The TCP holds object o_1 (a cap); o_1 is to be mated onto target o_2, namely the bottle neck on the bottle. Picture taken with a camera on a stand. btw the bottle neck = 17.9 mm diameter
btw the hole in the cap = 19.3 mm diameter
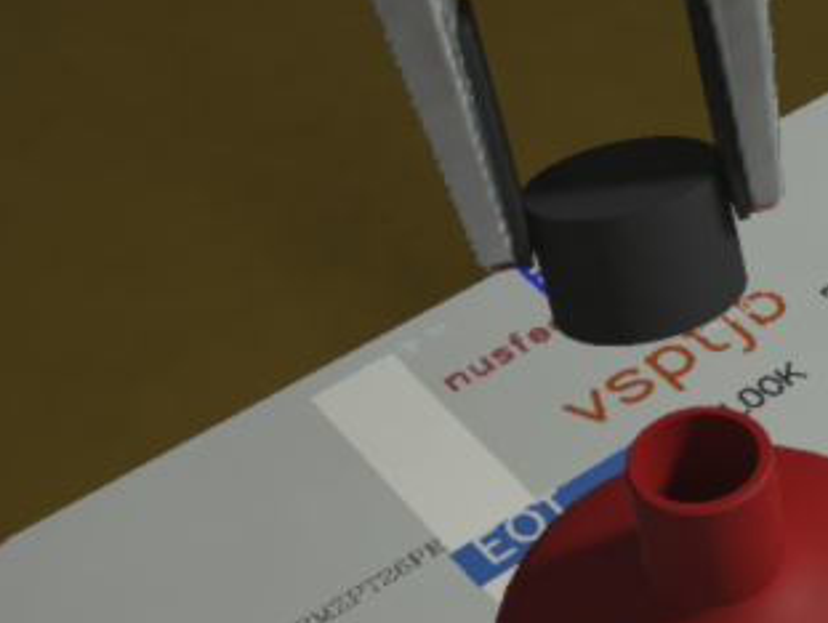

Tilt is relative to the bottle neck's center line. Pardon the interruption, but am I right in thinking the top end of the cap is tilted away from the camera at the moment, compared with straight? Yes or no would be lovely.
Yes

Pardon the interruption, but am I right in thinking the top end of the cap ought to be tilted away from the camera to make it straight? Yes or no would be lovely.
No

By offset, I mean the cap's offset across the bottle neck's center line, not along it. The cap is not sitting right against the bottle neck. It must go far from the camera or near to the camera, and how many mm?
Near to the camera, by 5.2 mm.

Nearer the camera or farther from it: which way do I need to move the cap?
Nearer the camera.

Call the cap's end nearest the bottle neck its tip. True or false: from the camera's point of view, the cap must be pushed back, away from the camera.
False

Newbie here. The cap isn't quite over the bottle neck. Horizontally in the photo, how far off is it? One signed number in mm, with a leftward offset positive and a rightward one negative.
+2.3 mm

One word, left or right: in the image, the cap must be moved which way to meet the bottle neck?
right

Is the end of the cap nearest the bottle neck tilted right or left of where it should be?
right

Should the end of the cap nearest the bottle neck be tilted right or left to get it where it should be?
left

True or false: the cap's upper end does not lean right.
true
